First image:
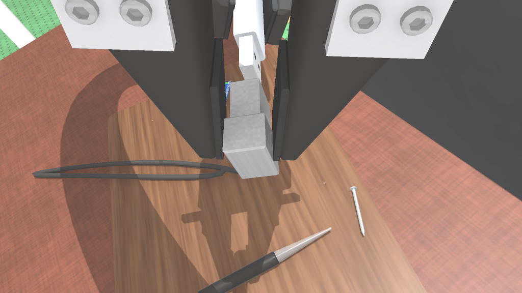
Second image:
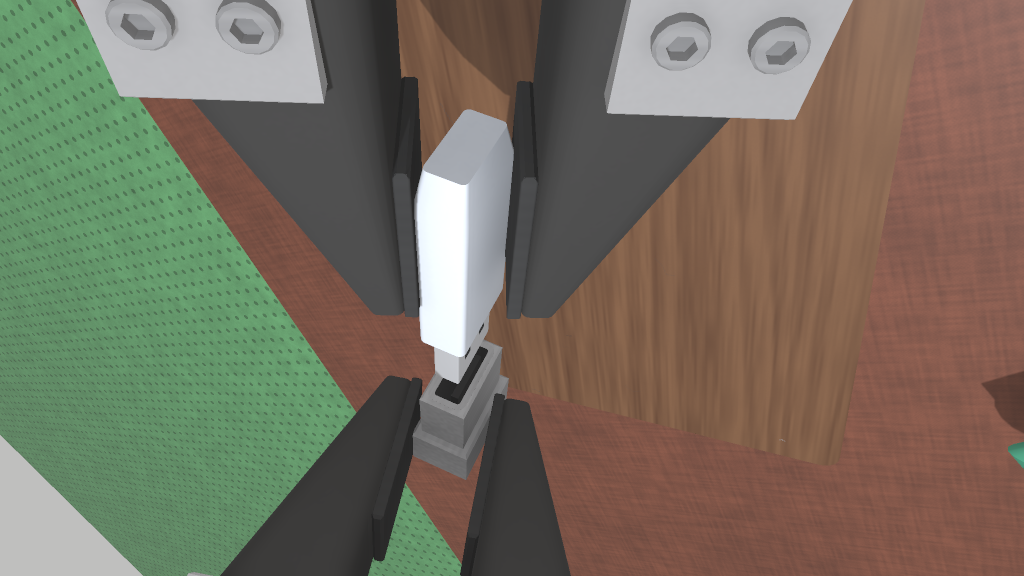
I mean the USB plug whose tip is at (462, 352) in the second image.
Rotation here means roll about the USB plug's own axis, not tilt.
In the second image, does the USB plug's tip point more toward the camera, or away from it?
Away
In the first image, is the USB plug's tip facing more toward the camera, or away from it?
Toward
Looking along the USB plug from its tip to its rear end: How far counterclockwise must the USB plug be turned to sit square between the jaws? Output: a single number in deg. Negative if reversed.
-25.2
